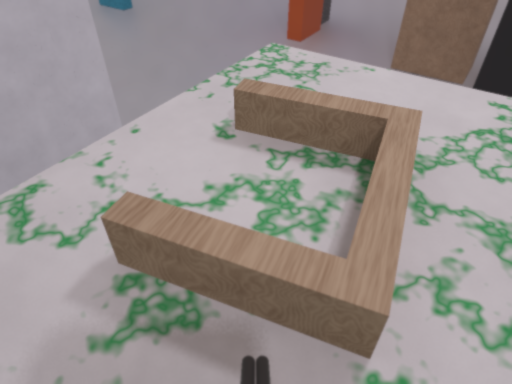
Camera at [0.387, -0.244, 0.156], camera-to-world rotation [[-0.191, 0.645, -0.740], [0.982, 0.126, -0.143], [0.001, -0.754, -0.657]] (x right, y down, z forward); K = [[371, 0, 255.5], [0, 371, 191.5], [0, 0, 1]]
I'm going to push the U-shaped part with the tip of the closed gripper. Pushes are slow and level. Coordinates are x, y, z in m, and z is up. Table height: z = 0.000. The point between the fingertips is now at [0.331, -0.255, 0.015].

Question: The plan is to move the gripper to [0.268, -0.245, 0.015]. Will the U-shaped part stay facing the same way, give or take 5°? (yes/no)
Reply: yes

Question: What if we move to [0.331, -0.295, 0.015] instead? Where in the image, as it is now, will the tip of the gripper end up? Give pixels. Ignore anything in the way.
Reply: [150, 359]

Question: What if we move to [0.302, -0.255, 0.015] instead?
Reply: [268, 309]

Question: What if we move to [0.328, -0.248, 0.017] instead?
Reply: [274, 373]

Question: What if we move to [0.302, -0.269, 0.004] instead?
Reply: [235, 317]

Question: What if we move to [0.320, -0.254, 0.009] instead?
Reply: [261, 358]
